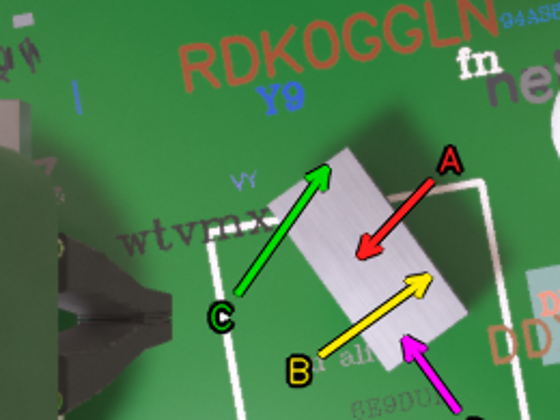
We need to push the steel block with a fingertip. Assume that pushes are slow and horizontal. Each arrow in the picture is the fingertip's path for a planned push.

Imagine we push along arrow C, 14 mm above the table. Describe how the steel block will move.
It slides, and turns clockwise by about 35° (seen from above).
